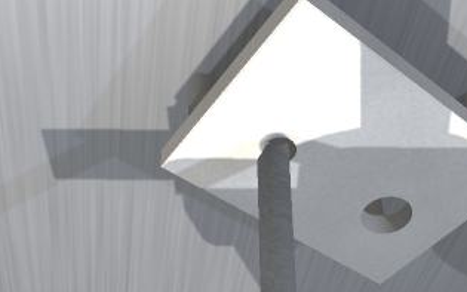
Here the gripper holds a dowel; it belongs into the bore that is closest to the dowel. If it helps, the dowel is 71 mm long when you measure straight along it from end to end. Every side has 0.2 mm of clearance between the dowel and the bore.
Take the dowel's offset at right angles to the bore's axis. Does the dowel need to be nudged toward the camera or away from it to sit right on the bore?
Away from it

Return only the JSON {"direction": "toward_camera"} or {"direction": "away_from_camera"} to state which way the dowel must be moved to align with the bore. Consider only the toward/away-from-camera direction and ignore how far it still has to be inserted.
{"direction": "away_from_camera"}

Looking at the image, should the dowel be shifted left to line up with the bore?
No

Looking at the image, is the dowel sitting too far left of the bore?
Yes

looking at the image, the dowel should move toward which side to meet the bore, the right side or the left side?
the right side
